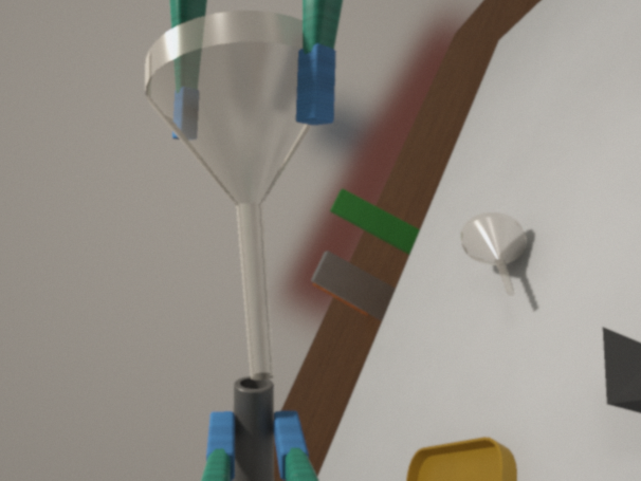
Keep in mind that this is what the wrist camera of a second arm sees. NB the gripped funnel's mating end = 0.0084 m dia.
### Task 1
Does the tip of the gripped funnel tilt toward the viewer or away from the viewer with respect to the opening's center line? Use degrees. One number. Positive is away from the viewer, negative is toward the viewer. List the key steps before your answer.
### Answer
If it were straight, the gripped funnel would be seen about 70° from end-on
It's seen about 79° from end-on
Its back end leans 79 - 70 = 9° away from the viewer, so its tip points toward the viewer
=> -9
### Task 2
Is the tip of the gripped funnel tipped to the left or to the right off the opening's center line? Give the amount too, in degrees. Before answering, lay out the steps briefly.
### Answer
Tip at (262, 377)
50 mm back along its center line: (249, 204)
If it were straight, that would be at (262, 200)
The difference has a component of 13.0 px to the left
At about 3.22 px/mm, that's 13.0 / 3.22 = 4.0 mm
Its back end leans asin(4.0 / 50) = 5° that way, so its tip points to the right
=> 5 degrees right
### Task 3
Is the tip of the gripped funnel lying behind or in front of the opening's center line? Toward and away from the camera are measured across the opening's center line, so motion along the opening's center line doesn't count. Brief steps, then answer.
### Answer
Tip at (262, 377), opening at (253, 383)
Gap along the axis ≈ 11.7 mm
Pushed straight in, it lands at (262, 422)
Its miss has a component of 38.2 px toward the viewer
Scale that way ≈ 1.39 px/mm
Offset = 38.2 / 1.39 = 27.5 mm
=> In front
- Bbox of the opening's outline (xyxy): [239, 378, 267, 388]
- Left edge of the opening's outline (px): (239, 383)
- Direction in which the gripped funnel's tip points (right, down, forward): [0.07, 0.95, -0.29]
